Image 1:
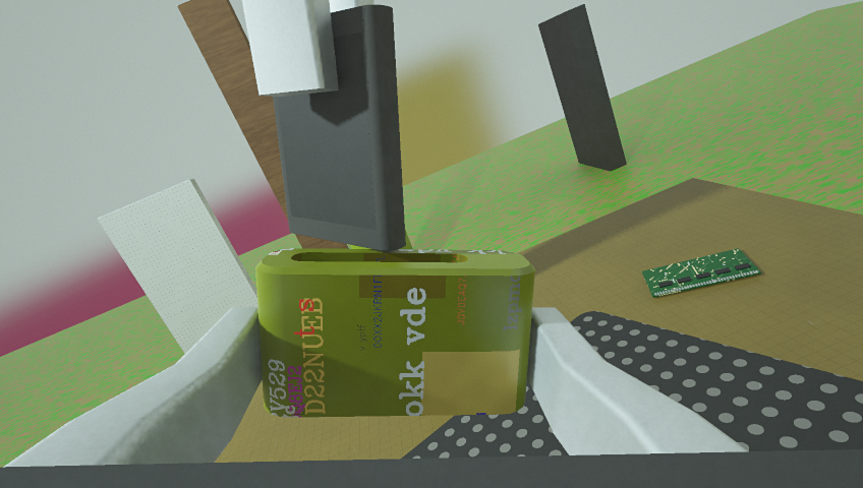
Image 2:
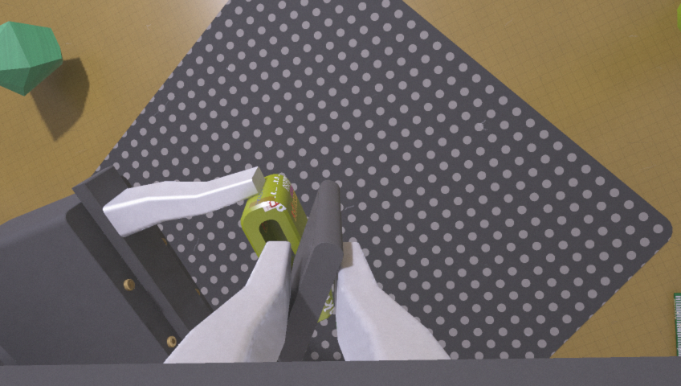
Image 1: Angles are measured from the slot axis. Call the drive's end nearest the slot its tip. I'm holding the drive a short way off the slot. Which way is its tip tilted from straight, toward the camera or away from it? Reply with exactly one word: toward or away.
away
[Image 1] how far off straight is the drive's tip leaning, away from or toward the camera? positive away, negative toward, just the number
+3°
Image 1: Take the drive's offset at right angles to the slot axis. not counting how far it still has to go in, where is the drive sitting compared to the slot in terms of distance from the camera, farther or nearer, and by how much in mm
farther, 17.9 mm
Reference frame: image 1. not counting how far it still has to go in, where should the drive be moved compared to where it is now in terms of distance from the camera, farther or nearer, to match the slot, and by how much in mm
nearer, 17.9 mm
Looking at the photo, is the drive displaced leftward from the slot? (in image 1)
Yes
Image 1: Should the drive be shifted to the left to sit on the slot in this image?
No
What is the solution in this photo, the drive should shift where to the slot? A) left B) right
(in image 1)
B
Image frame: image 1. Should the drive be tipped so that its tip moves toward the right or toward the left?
Its tip should move toward the left.
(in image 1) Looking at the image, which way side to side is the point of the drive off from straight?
Right
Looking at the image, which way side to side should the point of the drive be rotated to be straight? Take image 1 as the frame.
Left
